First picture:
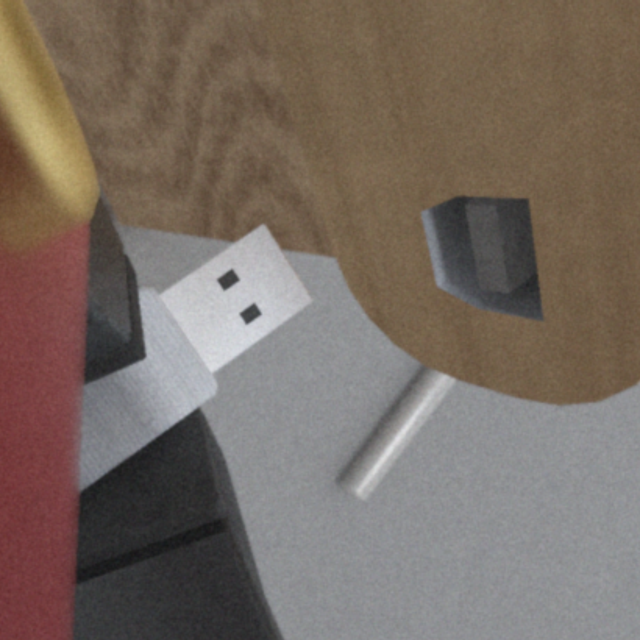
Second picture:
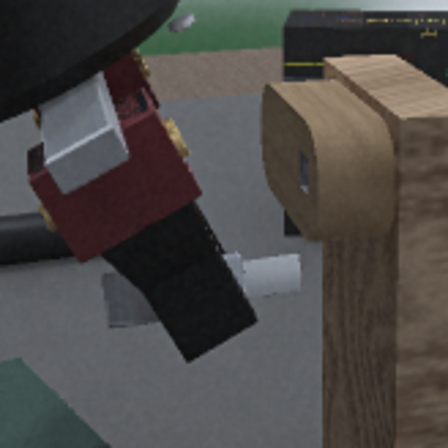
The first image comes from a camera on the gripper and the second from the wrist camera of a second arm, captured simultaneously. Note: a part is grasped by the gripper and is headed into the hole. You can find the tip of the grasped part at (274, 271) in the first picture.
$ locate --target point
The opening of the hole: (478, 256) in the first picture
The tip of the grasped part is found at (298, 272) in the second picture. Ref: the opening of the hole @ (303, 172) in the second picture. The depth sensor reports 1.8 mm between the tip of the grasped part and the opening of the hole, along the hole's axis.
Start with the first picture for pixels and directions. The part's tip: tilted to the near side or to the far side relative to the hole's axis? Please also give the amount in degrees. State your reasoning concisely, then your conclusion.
Tip at (274, 271)
20 mm back along its center line: (100, 393)
If it were straight, that would be at (104, 396)
The difference has a component of 2.0 px to the far side
At about 2.27 px/mm, that's 2.0 / 2.27 = 0.9 mm
Its rear end leans asin(0.9 / 20) = 3° that way, so its tip points to the near side
Answer: 3° to the near side
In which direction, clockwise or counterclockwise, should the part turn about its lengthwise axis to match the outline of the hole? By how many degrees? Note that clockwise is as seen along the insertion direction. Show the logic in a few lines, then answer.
Across its tip, its midline runs from (250, 234) to (297, 307)
Matched to the hole, that would run from (260, 232) to (287, 306)
So it's rolled about 26° counterclockwise
Answer: 26° clockwise
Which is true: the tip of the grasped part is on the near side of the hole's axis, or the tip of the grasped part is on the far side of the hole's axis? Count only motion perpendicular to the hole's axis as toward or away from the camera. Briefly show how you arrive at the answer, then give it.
The first picture: tip at (274, 271), hole at (478, 256)
The second picture: tip at (298, 272), hole at (303, 172)
Let g be the gap along the axis, d the offset away from the first picture's camera, and s the offset downward in the first picture
s ≈ -8.7 mm
In the first picture it looks 12.9 mm out along the axis: 0.76 g + 0.64 d + 0.07 s = 12.9
In the second picture it looks 20.4 mm across the axis (down is positive): 0.97 d - 0.26 s = 20.4
Solving: g = 2.0 mm, d = 18.7 mm
Answer: Far side
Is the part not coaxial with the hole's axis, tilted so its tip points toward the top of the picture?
No
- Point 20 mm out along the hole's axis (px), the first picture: (248, 439)
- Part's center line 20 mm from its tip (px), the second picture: (201, 287)
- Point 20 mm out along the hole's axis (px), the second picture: (206, 179)
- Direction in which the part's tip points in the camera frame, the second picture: [0.96, -0.11, 0.27]
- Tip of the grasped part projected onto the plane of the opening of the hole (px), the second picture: (307, 271)
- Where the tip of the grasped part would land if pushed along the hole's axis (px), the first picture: (288, 260)
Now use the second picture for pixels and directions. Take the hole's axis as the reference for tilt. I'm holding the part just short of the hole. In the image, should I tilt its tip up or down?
Down
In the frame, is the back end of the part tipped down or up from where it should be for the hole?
down
